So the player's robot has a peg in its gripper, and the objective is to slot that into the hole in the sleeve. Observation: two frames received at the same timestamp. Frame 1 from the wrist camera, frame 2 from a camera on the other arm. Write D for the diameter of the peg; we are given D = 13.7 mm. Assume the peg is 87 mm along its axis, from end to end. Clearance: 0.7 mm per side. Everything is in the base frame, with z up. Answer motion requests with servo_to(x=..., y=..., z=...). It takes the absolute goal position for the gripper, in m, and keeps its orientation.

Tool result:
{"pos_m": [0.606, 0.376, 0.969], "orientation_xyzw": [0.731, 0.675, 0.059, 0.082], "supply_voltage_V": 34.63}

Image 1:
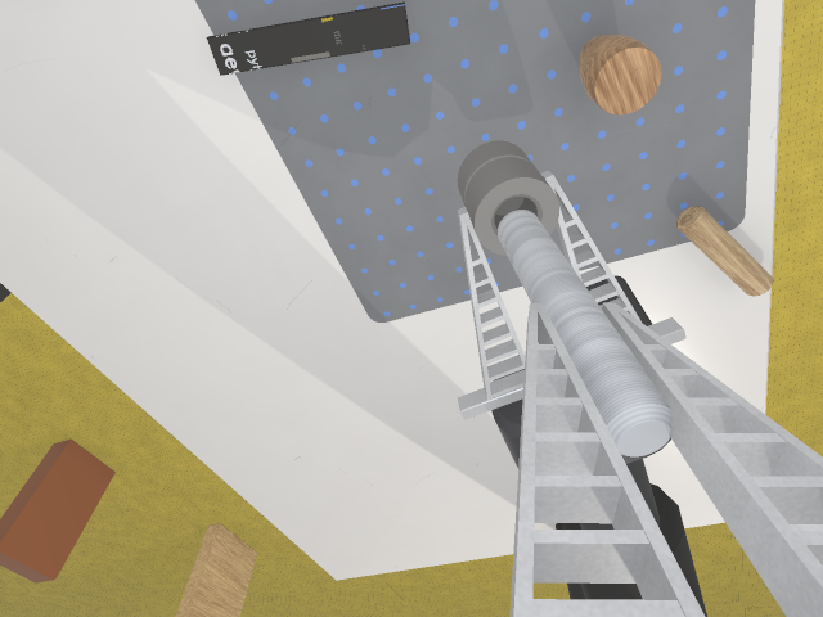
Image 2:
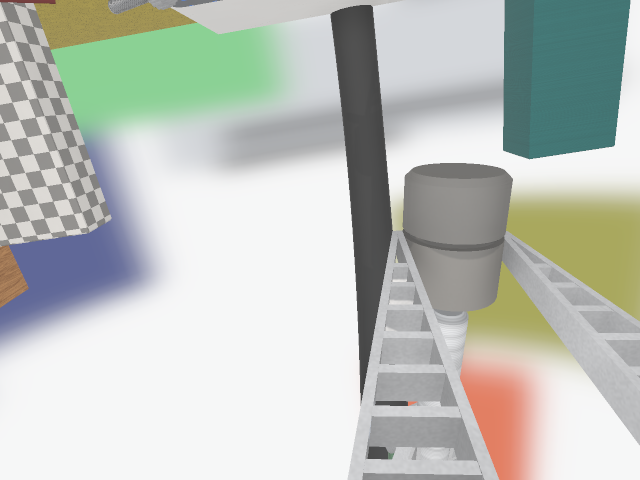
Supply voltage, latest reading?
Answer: 34.63 V
